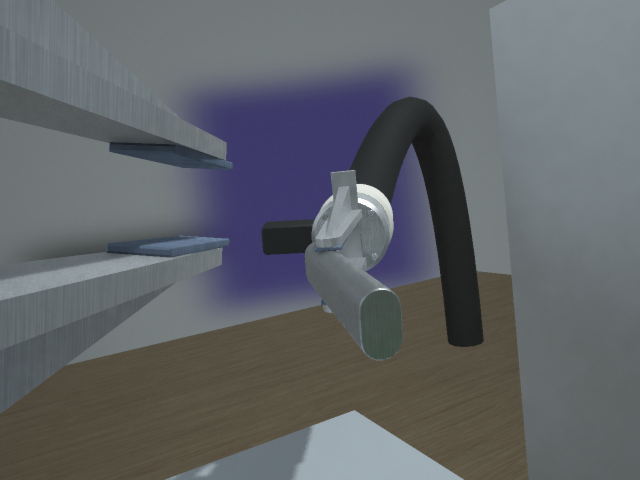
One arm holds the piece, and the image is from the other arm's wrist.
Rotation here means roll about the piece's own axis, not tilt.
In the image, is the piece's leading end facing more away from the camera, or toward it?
toward
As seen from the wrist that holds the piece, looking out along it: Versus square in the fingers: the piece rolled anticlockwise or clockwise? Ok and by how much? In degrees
2.0° anticlockwise
